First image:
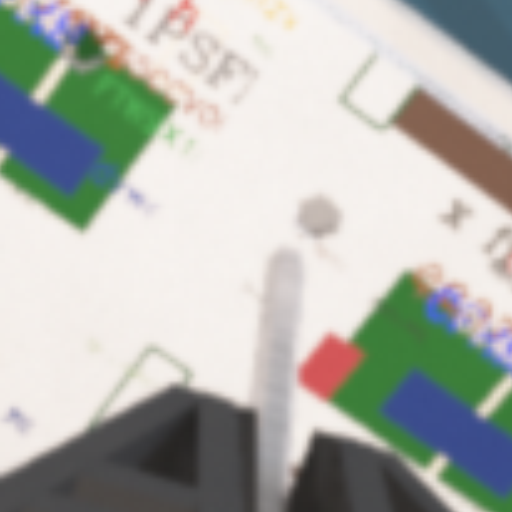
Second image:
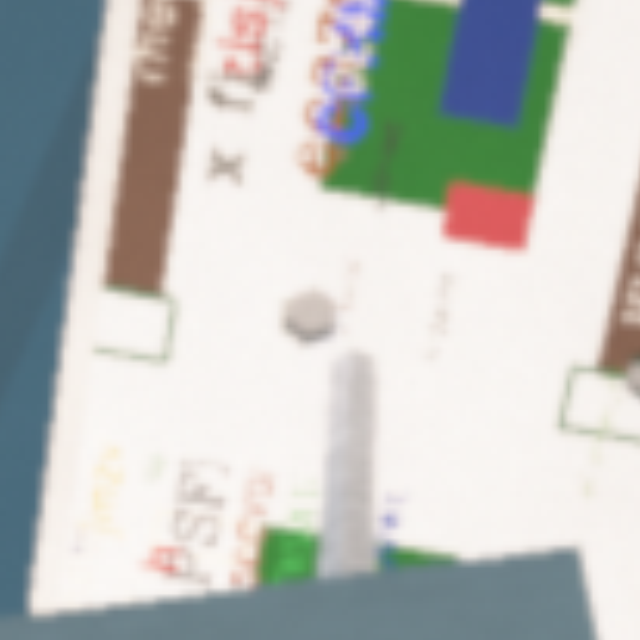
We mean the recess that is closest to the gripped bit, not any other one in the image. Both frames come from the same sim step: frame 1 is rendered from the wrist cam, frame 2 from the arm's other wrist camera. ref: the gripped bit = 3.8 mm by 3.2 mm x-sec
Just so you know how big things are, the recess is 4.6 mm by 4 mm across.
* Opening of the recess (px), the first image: (318, 218)
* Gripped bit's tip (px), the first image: (286, 263)
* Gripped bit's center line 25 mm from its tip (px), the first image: (276, 358)
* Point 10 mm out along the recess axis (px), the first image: (319, 253)
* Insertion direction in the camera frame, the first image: [0.01, -0.44, 0.90]
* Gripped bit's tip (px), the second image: (354, 370)
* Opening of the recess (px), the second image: (311, 318)
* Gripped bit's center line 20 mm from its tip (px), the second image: (350, 480)
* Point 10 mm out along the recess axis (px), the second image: (309, 362)
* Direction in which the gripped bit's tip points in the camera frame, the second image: [0.01, -0.49, 0.87]
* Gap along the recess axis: 7 mm
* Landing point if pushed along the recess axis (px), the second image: (354, 341)
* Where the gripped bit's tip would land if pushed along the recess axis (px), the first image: (286, 239)

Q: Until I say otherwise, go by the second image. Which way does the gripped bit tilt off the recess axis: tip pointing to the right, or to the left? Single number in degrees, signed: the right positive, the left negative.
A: +1

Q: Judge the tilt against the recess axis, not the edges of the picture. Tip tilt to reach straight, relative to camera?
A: 2° away from the camera.

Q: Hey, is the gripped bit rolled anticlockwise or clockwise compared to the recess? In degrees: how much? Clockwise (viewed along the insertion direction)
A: Unclear from this view: somewhere between 2 degrees clockwise and 28 degrees anticlockwise. I'd look again from closer, or from another side.

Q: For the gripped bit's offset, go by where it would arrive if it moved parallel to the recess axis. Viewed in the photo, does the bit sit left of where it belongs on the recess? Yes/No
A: No

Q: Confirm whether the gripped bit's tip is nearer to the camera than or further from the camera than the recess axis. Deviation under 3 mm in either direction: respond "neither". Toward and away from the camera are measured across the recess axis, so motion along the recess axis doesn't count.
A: neither
